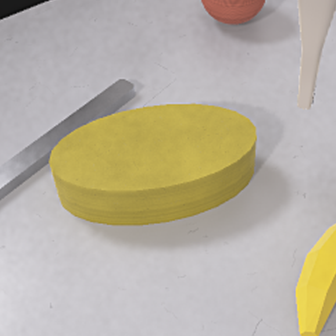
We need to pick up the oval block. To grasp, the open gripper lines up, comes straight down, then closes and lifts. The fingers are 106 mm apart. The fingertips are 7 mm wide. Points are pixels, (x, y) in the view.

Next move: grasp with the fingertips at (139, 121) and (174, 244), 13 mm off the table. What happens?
It's held firmly, and lifts cleanly.
